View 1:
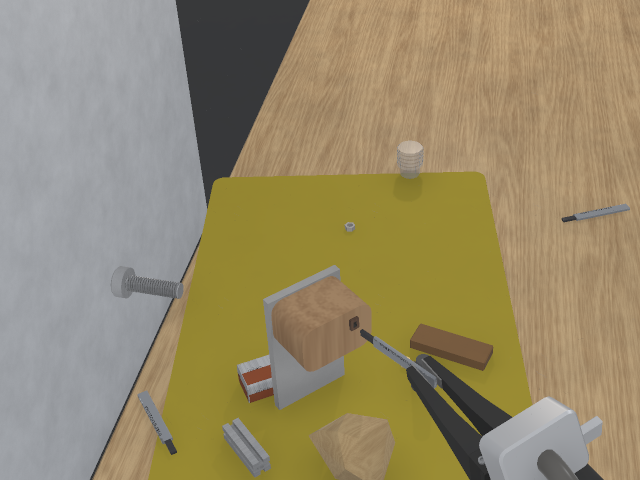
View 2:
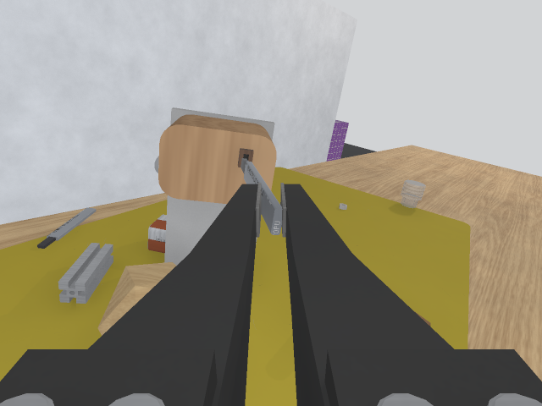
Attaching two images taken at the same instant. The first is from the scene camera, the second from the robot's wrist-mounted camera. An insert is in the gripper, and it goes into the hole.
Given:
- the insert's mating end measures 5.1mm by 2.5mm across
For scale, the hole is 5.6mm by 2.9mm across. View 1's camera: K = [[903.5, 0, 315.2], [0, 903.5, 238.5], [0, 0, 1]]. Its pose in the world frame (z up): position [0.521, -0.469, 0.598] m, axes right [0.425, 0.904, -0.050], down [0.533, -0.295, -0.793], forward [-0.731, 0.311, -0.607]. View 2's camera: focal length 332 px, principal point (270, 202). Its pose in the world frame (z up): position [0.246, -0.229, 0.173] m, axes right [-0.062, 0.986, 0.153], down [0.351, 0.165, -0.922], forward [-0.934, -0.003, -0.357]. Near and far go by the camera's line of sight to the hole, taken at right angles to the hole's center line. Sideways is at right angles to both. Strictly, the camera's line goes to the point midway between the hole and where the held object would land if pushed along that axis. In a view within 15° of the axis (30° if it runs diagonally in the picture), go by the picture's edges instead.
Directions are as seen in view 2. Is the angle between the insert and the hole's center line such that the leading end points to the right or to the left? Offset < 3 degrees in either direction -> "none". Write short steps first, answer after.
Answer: Leading end at (243, 163)
50 mm back along its center line: (262, 195)
If it were straight, that would be at (246, 197)
The difference has a component of 15.6 px to the right
At about 2.58 px/mm, that's 15.6 / 2.58 = 6.0 mm
Its rear end leans asin(6.0 / 50) = 7° that way, so its leading end points to the left
Final answer: Left
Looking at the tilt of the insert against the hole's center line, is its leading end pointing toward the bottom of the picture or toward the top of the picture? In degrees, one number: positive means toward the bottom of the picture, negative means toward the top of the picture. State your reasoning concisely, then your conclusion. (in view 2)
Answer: Leading end at (243, 163)
50 mm back along its center line: (262, 195)
If it were straight, that would be at (246, 197)
The difference has a component of 0.6 px toward the top of the picture
At about 2.41 px/mm, that's 0.6 / 2.41 = 0.2 mm
Its rear end leans asin(0.2 / 50) = 0° that way
Final answer: 0
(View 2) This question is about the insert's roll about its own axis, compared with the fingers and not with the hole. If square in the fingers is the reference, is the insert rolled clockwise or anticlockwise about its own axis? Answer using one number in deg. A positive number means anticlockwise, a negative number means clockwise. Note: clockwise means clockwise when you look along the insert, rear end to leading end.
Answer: -9
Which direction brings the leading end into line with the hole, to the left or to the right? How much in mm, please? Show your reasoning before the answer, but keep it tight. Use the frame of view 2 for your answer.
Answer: Leading end at (243, 163), hole at (245, 159)
Gap along the axis ≈ 9.8 mm
Pushed straight in, it lands at (243, 158)
Its miss has a component of 2.5 px to the left
Scale that way ≈ 1.81 px/mm
Offset = 2.5 / 1.81 = 1.4 mm
Final answer: 1.4 mm right
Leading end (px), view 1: (361, 332)
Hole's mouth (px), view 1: (355, 324)
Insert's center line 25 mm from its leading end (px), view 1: (384, 348)
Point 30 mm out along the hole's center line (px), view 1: (379, 346)
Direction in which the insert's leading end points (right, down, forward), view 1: [-0.66, -0.41, 0.63]
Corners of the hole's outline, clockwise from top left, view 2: (243, 153), (249, 154), (247, 164), (242, 163)
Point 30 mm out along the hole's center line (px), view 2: (247, 175)
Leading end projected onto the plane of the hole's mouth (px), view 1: (353, 325)
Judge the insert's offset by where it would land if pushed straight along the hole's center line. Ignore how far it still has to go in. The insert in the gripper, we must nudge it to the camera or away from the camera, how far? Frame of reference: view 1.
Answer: Away from the camera, 0.9 mm.
